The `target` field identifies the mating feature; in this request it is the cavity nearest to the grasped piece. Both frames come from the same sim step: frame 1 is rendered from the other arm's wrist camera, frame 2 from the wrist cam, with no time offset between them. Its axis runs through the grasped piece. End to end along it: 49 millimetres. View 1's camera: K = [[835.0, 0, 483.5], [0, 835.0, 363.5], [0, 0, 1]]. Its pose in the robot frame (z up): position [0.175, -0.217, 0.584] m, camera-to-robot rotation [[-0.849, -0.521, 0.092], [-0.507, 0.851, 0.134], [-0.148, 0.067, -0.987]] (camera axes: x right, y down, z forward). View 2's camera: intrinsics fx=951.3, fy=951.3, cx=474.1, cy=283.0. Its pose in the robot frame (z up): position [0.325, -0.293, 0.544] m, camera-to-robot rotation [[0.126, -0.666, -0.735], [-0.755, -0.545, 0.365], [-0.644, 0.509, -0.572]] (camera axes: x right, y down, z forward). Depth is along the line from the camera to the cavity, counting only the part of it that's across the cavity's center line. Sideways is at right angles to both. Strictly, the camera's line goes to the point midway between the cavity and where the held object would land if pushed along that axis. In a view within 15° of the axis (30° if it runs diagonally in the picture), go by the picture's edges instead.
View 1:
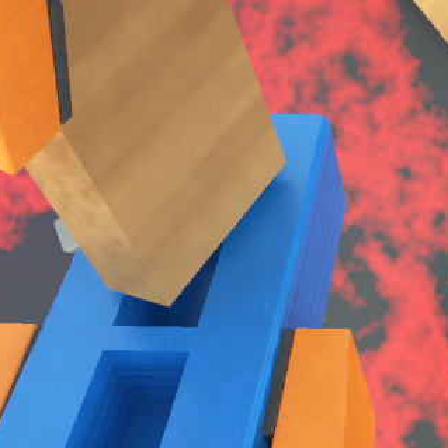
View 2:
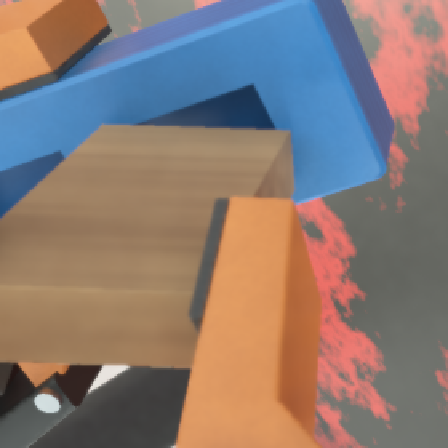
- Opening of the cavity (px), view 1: (184, 240)
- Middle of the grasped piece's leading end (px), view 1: (202, 223)
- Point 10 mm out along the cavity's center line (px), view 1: (158, 183)
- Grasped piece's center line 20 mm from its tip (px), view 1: (138, 95)
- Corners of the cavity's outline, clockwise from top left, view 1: (173, 167), (247, 167), (197, 327), (112, 325)
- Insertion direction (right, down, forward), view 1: [0.03, 0.59, 0.81]
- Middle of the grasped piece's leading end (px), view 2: (200, 156)
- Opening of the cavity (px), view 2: (182, 145)
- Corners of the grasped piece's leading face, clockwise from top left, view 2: (103, 123), (291, 129), (295, 189), (113, 183)
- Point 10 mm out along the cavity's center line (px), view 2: (164, 174)
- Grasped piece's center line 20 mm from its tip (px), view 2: (159, 212)
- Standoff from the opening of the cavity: 1.1 mm
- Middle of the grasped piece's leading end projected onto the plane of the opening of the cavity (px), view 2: (202, 153)
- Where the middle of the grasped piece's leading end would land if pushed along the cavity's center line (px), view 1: (205, 229)

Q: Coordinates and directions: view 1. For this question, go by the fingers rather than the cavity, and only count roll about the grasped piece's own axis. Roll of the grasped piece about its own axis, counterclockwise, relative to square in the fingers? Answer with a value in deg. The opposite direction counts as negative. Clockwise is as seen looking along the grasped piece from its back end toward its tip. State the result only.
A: 0

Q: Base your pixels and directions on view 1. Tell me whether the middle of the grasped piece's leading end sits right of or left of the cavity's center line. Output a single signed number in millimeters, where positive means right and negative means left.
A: 3.0

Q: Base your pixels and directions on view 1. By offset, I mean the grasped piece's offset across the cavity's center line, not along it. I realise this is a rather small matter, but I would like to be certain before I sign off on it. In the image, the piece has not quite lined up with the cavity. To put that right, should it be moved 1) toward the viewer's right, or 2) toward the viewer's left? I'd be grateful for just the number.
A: 2

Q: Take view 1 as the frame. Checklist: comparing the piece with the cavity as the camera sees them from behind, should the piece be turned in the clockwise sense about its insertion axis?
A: No

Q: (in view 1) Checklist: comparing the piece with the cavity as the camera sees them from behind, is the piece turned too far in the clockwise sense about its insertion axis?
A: Yes

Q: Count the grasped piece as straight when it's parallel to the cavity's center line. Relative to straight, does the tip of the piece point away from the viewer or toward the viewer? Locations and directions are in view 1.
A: toward

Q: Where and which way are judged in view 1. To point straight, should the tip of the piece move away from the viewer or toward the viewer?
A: away

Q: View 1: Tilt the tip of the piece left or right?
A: Left

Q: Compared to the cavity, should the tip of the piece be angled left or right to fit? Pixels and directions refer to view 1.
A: Left.

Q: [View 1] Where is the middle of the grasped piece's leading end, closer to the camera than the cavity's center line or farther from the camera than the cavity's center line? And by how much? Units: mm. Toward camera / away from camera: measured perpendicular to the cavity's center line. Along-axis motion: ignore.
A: 0.7 mm farther

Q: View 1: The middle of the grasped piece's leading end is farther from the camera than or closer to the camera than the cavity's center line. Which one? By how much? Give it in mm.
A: 0.7 mm farther
